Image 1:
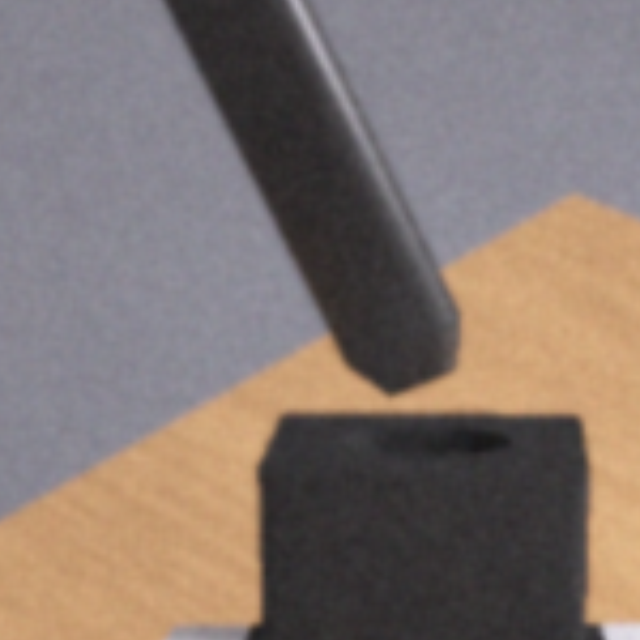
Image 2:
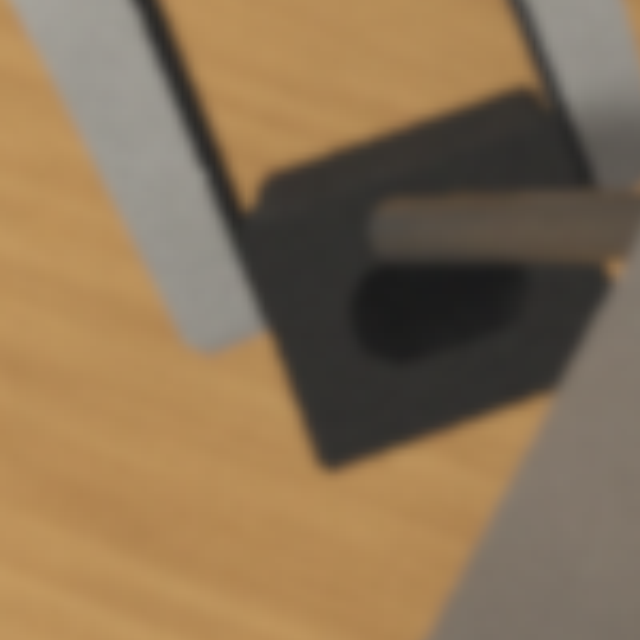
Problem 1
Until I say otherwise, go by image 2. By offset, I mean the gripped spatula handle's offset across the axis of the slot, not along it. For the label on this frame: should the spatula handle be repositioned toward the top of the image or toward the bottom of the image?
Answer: Bottom
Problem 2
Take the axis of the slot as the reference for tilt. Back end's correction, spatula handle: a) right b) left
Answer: b
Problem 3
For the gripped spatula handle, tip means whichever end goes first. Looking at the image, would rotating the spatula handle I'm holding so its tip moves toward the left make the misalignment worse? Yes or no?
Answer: Yes
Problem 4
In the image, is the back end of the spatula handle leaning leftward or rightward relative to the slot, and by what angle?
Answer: Rightward, 25°
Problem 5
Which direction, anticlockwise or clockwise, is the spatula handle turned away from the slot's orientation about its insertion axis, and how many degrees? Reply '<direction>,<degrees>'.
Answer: clockwise,21
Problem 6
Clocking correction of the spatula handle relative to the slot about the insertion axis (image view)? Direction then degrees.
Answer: CCW 21 deg
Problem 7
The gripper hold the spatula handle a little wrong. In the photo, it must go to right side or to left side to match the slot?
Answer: Right side
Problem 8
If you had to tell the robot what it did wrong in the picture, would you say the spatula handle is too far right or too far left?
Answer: I'd say it's too far left.
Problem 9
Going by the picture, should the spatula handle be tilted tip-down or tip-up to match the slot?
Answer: tip-up
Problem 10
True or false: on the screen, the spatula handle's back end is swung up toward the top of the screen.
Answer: True
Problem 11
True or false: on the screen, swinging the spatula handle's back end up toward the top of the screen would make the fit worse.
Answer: True
